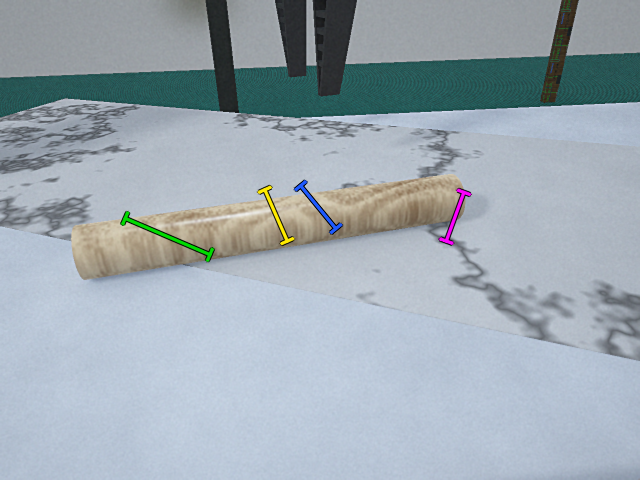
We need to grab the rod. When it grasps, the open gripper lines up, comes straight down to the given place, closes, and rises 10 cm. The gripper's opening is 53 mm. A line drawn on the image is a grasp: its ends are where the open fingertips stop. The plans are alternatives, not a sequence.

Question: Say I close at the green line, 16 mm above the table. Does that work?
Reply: No.

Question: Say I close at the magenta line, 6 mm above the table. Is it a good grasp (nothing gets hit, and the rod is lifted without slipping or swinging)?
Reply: No.

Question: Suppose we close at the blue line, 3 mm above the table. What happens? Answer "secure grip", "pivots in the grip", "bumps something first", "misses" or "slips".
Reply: bumps something first
